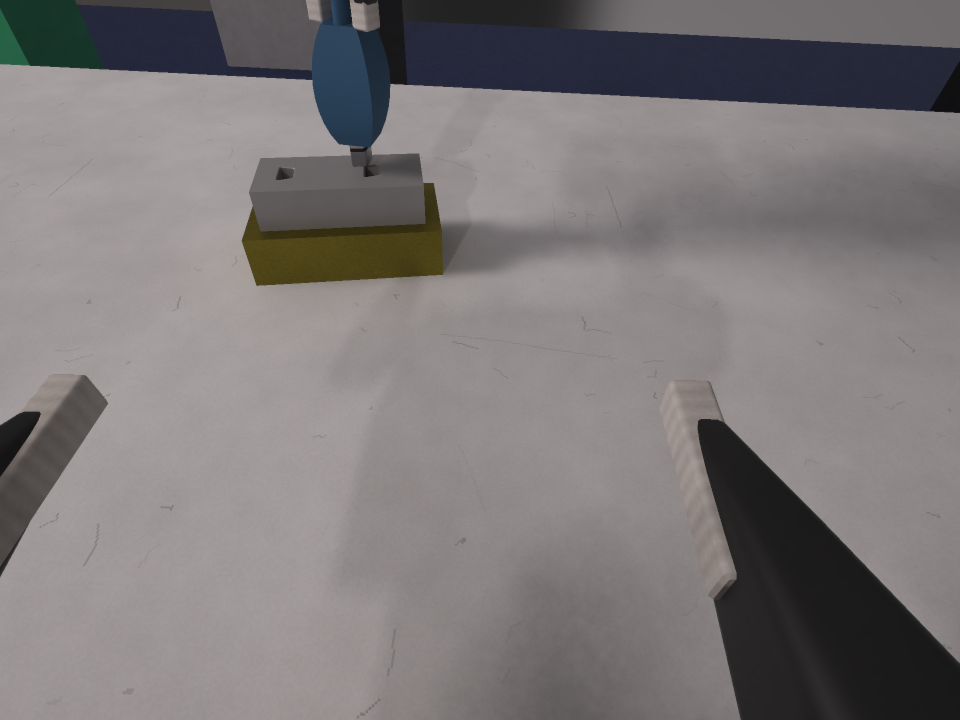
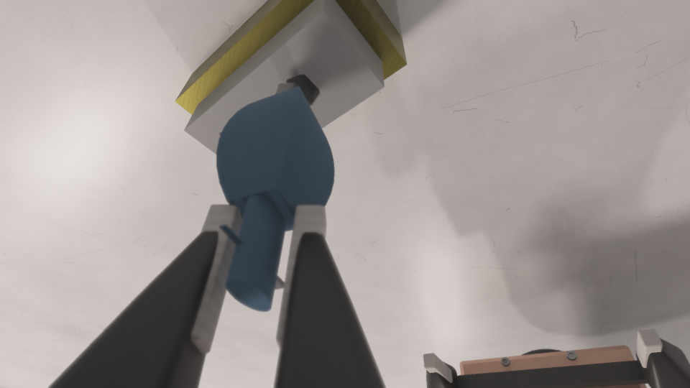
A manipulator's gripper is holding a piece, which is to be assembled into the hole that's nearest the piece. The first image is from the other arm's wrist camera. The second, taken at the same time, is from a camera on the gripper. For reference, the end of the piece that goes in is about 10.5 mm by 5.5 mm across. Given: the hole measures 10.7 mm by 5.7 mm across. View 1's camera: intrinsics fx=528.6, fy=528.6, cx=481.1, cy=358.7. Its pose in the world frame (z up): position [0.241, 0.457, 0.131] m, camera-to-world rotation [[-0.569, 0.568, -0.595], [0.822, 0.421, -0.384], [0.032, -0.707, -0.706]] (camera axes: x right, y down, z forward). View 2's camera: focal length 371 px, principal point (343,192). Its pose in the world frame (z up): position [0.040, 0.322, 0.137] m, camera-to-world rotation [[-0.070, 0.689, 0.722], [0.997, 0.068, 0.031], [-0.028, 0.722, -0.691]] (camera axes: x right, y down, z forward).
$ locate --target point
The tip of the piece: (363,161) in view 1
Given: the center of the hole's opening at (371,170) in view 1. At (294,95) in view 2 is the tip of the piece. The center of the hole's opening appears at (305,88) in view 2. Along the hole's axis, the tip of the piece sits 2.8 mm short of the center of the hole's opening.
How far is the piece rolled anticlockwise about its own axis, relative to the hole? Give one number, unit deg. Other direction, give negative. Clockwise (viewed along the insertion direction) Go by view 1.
-18
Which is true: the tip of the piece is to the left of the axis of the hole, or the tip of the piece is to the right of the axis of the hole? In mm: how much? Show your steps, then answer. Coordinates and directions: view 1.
Tip at (363,161), hole at (371,170)
Gap along the axis ≈ 2.8 mm
Pushed straight in, it lands at (364,168)
Its miss has a component of 7.4 px to the left
Scale that way ≈ 2.61 px/mm
Offset = 7.4 / 2.61 = 2.8 mm
Final answer: Left, 2.8 mm
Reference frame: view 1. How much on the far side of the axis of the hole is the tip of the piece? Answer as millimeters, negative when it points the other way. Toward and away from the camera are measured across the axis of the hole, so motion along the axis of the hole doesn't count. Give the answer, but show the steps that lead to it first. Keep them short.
View 1: tip at (363,161), hole at (371,170)
View 2: tip at (294,95), hole at (305,88)
Let g be the gap along the axis, d the offset away from view 1's camera, and s the offset to the right in view 1
s ≈ -2.8 mm
In view 1 it looks 3.2 mm out along the axis: 0.91 g + 0.42 d = 3.2
In view 2 it looks -2.9 mm across the axis (right is positive): -0.83 d + 0.56 s = -2.9
Solving: g = 2.8 mm, d = 1.6 mm
Final answer: +1.6
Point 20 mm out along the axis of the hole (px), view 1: (365,117)
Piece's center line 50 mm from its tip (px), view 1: (343,9)
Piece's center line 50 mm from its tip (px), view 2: (265,225)
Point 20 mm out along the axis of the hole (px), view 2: (298,128)
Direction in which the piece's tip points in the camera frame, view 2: [0.03, -0.72, 0.69]
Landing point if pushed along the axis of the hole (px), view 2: (295,90)
